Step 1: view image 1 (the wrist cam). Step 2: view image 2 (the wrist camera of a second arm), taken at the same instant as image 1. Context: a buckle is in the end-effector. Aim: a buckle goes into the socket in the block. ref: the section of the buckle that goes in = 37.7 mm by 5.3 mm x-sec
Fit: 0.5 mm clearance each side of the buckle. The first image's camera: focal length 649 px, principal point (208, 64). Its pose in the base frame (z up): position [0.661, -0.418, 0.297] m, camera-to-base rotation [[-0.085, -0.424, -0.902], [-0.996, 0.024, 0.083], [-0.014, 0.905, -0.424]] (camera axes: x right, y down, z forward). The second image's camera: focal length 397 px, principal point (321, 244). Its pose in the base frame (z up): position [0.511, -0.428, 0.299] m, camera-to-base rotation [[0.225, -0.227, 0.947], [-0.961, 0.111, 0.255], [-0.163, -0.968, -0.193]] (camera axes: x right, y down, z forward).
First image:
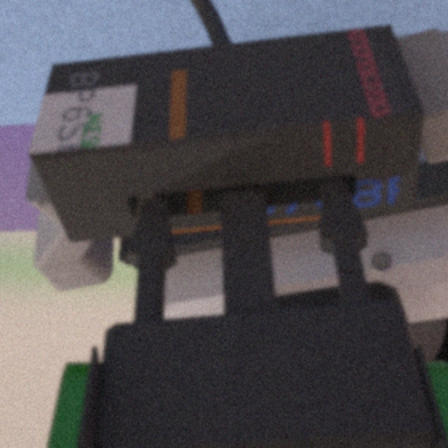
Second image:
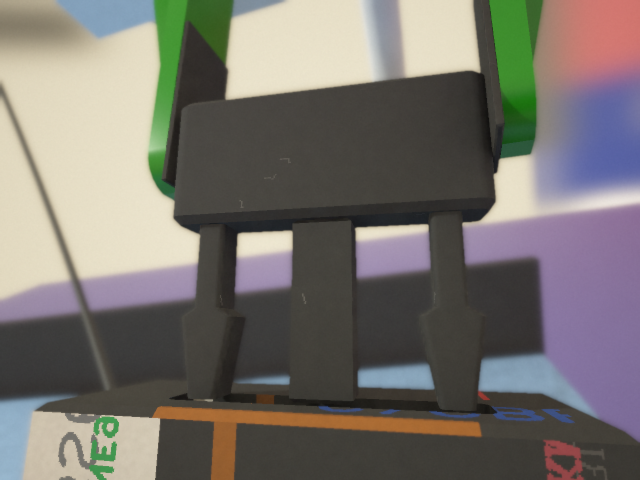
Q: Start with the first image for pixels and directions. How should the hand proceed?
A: It's lined up and straight, so guide it straight in.

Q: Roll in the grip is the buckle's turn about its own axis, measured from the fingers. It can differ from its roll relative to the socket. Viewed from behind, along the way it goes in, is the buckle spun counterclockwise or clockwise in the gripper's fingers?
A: counterclockwise
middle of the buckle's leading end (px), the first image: (243, 199)
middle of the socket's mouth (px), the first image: (242, 197)
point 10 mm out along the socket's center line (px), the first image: (245, 248)
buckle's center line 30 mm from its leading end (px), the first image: (255, 379)
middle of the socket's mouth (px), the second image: (323, 401)
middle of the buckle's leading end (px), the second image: (325, 400)
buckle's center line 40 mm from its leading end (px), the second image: (325, 101)
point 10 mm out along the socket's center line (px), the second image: (323, 317)
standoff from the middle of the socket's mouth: 0.2 mm
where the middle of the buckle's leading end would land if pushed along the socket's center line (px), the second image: (325, 401)
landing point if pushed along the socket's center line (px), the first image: (243, 198)
